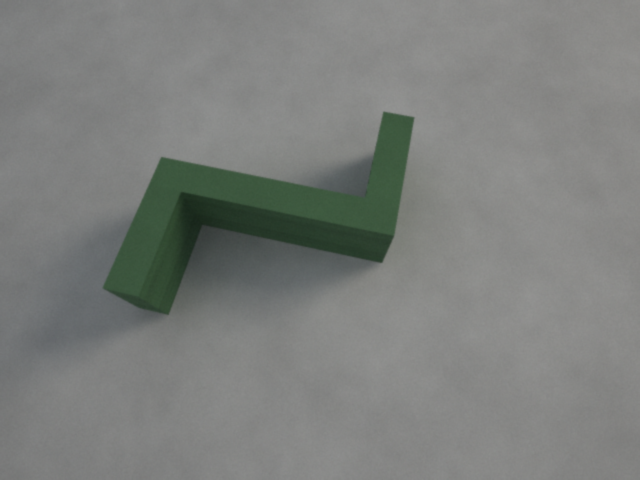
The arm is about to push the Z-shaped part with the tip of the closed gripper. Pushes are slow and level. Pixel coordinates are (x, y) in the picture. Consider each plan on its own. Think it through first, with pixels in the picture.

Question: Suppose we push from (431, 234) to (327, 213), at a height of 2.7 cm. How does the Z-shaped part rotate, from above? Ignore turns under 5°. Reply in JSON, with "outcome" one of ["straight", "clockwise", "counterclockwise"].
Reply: Center of mass: (276, 212)
The line of the push goes through the center of mass.
That leaves almost no lever to turn it.
Answer: {"outcome": "straight"}

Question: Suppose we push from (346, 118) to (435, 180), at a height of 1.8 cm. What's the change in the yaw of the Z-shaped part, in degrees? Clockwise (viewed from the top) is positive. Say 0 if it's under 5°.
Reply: Center of mass: (276, 212)
Looking along the push, its line passes 6.4 cm left of the center of mass.
Pushing on the left turns it clockwise.
Answer: 27

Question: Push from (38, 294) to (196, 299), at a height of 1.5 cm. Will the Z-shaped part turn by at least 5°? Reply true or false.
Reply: Center of mass: (276, 212)
Looking along the push, its line passes 4.2 cm right of the center of mass.
Pushing on the right turns it counterclockwise.
Answer: true

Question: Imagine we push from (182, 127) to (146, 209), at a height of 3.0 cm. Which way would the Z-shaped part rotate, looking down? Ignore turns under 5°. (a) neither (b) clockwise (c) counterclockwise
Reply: Center of mass: (276, 212)
Looking along the push, its line passes 5.4 cm right of the center of mass.
Pushing on the right turns it counterclockwise.
Answer: c

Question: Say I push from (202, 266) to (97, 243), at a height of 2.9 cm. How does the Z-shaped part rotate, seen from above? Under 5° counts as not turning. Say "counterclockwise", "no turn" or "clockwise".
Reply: Center of mass: (276, 212)
Looking along the push, its line passes 3.7 cm left of the center of mass.
Pushing on the left turns it clockwise.
Answer: clockwise

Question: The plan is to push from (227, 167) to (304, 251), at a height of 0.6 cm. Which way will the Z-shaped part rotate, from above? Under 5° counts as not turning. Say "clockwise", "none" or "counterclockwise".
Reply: Center of mass: (276, 212)
The line of the push goes through the center of mass.
The fingertip meets that side 54° from head-on, so it slides along it, and the force ends up right of the center of mass.
That turns it counterclockwise.
Answer: counterclockwise
